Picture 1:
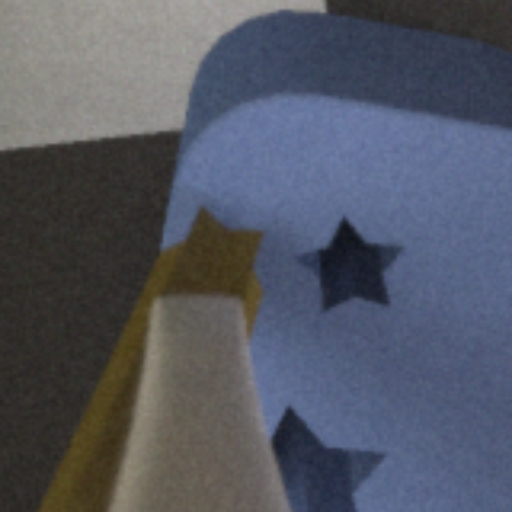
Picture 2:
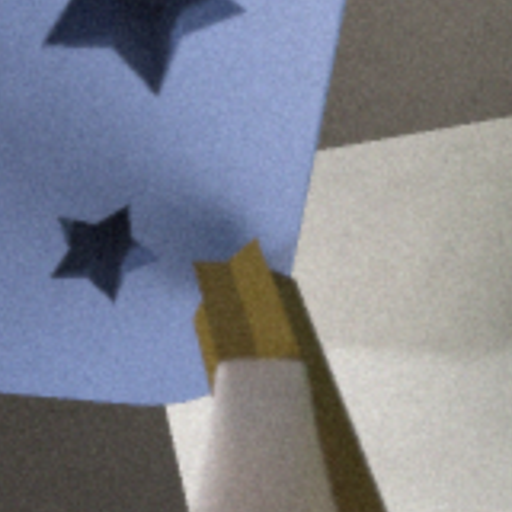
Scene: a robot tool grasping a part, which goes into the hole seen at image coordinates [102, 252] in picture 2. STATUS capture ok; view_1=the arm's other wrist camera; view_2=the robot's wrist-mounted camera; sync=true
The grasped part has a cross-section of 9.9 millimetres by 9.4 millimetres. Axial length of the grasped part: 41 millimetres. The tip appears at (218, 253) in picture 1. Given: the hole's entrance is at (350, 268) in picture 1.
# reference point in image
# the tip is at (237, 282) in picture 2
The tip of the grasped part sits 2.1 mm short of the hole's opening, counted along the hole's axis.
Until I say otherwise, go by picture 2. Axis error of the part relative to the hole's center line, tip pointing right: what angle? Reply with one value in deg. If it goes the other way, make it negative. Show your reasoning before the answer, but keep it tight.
Tip at (237, 282)
10 mm back along its center line: (260, 353)
If it were straight, that would be at (244, 349)
The difference has a component of 15.8 px right
At about 12.23 px/mm, that's 15.8 / 12.23 = 1.3 mm
Its rear end leans asin(1.3 / 10) = 7° that way, so its tip points left
=> -7

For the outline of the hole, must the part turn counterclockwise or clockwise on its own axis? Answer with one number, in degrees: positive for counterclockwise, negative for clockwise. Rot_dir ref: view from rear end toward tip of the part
-9

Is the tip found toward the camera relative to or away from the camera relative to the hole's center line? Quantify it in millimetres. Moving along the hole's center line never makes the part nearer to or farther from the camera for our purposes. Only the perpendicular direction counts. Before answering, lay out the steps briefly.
Picture 2: tip at (237, 282), hole at (102, 252)
Picture 1: tip at (218, 253), hole at (350, 268)
Let g be the gap along the axis, d the offset away from picture 2's camera, and s the offset to the right in picture 2
s ≈ 12.1 mm
In picture 2 it looks 1.7 mm out along the axis: 0.52 g + 0.85 d - 0.09 s = 1.7
In picture 1 it looks -2.1 mm out along the axis: 0.52 g - 0.84 d - 0.12 s = -2.1
Solving: g = 2.0 mm, d = 2.0 mm
=> 2.0 mm away
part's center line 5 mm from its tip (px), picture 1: (208, 281)
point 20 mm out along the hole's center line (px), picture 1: (365, 412)
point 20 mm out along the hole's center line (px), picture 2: (88, 395)
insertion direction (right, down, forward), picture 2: [-0.07, -0.33, 0.94]
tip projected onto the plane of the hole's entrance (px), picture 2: (236, 269)
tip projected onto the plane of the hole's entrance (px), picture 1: (220, 241)

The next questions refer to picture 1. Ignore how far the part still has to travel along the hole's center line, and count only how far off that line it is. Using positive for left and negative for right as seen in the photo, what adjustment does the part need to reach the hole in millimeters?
-12.0 mm

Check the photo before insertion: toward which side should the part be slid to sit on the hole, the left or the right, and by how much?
The right, 12.0 mm
